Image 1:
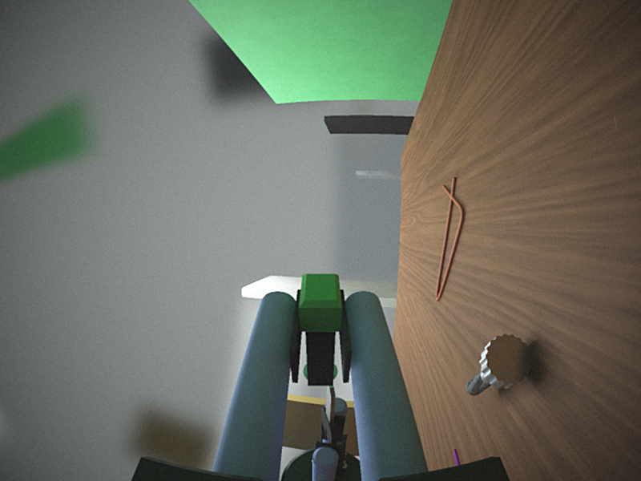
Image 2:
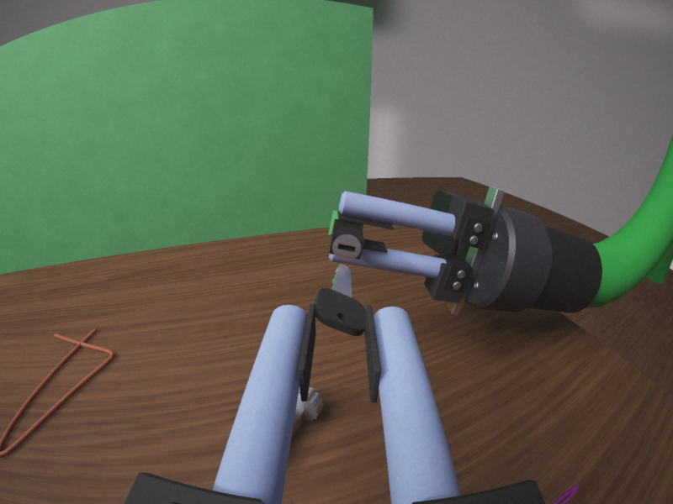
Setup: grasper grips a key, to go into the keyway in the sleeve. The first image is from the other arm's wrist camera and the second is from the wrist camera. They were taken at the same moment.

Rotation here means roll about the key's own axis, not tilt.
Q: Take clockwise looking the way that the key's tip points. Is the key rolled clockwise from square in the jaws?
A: Yes

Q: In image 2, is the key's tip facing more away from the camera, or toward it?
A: Away

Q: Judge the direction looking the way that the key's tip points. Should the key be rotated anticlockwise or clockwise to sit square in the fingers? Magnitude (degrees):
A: Anticlockwise, 25 degrees
